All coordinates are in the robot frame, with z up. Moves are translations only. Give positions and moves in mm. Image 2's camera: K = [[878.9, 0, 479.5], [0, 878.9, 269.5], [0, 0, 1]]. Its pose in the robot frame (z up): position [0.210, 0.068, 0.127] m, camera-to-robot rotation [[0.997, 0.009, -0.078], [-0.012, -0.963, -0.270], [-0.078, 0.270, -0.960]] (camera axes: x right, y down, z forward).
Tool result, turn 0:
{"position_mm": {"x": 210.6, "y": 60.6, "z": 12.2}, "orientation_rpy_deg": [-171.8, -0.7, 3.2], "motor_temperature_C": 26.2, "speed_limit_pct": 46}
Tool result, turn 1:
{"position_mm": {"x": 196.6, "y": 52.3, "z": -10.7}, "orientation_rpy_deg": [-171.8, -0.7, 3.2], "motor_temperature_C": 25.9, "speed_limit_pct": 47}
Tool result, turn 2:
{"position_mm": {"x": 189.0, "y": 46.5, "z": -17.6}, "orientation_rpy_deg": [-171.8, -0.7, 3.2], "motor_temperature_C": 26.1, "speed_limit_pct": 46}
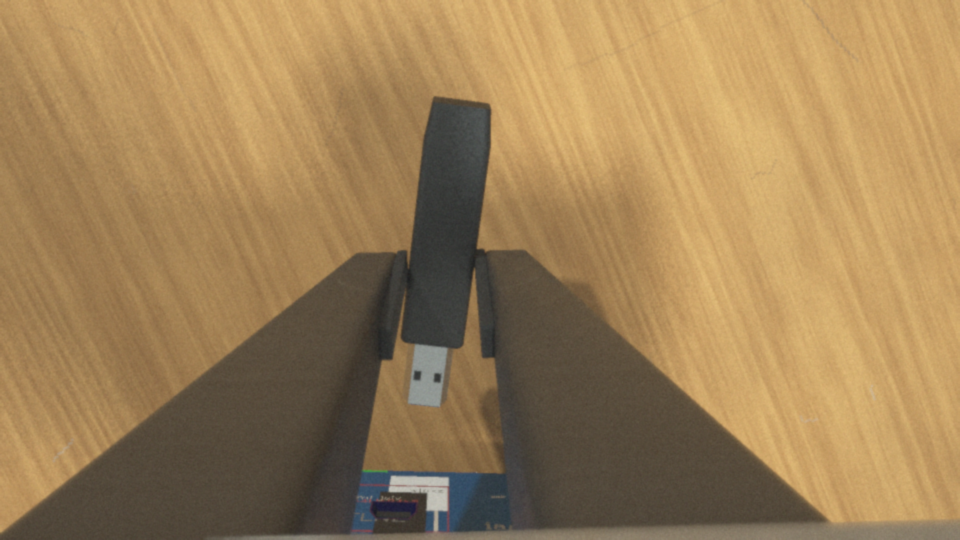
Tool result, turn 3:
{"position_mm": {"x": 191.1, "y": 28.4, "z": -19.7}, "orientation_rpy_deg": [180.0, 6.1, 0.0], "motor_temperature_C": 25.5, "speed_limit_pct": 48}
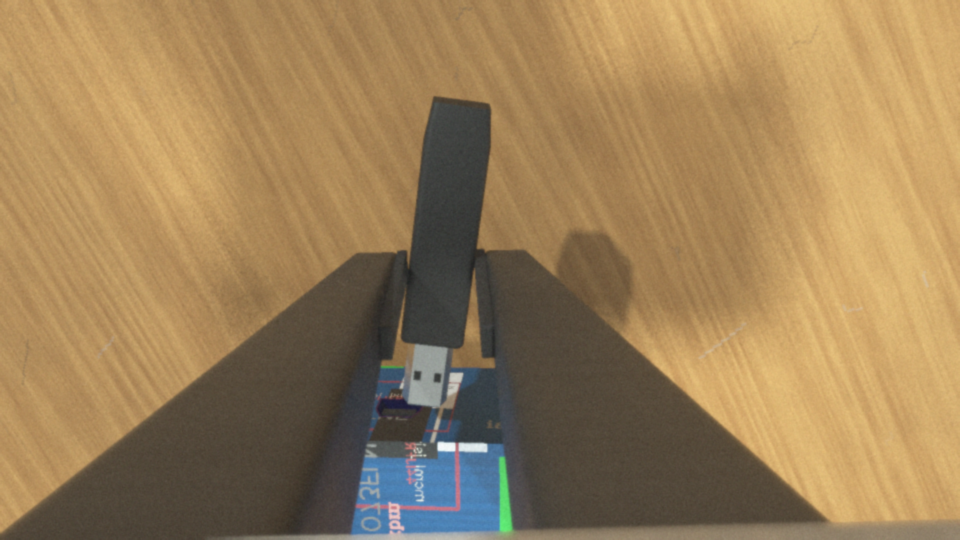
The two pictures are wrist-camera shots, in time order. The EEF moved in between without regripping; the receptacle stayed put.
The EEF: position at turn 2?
{"x": 189.0, "y": 46.5, "z": -17.6}

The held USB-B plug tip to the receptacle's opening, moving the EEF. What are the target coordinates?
{"x": 184.8, "y": 22.1, "z": -28.8}

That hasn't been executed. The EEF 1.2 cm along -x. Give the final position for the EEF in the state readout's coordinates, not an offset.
{"x": 179.1, "y": 28.4, "z": -19.7}
